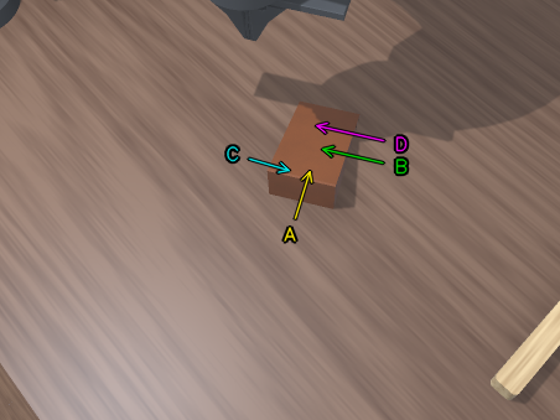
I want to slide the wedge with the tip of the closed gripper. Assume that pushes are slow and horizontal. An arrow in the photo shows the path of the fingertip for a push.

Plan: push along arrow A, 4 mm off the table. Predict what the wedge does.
It slides along with almost no turn.
